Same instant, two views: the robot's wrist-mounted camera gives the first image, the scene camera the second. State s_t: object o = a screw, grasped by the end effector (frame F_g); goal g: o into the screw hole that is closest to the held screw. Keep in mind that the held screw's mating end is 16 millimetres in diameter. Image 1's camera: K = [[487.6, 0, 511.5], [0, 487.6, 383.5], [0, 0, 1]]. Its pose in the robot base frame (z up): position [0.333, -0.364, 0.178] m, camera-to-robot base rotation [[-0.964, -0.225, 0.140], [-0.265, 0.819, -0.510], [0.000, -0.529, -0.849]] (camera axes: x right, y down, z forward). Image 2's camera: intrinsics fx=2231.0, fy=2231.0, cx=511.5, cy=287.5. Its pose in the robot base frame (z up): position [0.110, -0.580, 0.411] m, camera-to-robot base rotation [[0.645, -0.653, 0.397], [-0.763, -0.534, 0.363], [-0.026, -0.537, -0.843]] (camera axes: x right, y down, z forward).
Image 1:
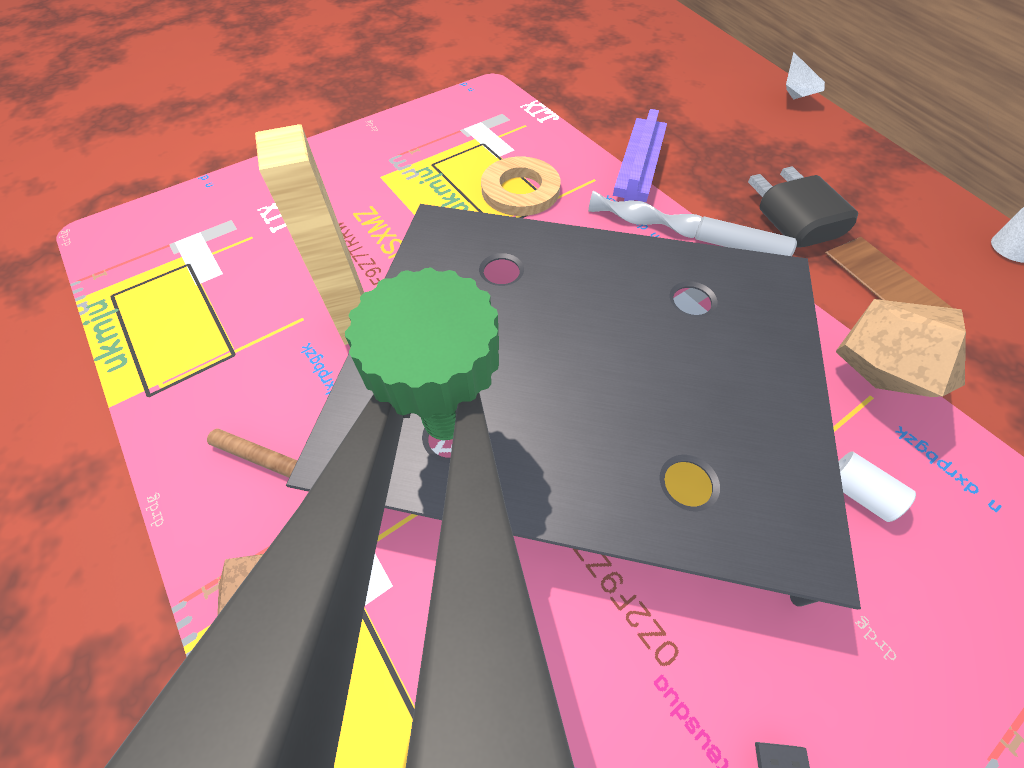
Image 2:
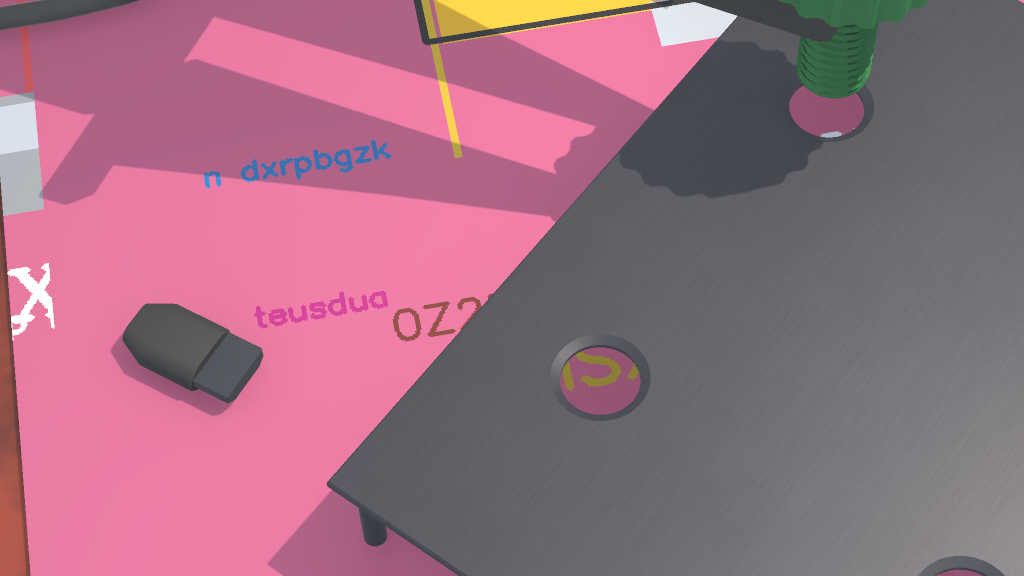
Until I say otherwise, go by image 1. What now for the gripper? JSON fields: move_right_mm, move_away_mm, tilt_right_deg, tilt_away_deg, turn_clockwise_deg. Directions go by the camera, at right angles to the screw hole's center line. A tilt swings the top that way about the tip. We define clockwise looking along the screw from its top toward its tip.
{"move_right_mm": 0.1, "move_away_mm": -0.1, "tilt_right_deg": 0, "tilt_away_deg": 0, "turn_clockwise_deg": 0}
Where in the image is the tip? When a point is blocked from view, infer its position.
(446, 420)
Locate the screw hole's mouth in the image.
(450, 435)
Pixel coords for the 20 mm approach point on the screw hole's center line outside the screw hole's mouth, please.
(443, 408)
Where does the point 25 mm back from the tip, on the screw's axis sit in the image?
(436, 381)
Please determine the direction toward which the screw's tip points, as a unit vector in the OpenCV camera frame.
[0.00, 0.53, 0.85]
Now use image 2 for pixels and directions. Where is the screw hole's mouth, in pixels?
(827, 104)
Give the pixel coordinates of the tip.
(832, 71)
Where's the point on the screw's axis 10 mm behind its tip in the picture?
(837, 42)
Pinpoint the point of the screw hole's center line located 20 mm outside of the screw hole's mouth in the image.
(836, 47)
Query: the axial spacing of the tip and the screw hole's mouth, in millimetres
11.6
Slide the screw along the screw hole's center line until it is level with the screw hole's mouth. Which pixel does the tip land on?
(827, 104)
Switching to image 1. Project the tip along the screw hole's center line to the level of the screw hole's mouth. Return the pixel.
(450, 435)
